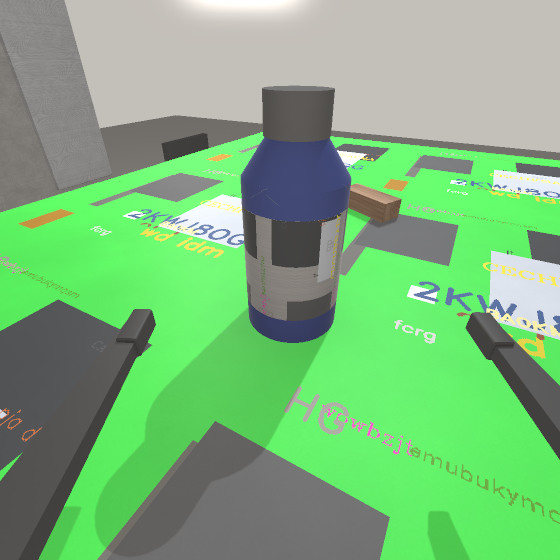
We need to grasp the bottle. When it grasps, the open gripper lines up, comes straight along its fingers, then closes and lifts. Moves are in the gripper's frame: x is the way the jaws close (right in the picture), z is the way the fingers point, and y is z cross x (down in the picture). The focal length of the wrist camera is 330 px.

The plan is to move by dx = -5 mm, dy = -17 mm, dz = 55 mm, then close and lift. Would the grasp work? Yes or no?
Yes

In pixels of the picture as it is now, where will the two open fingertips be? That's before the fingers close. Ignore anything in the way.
(176, 207) and (412, 209)

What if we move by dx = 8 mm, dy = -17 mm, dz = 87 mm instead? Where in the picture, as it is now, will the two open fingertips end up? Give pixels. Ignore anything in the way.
(215, 185) and (417, 186)

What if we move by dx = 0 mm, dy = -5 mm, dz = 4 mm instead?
(155, 298) and (467, 301)
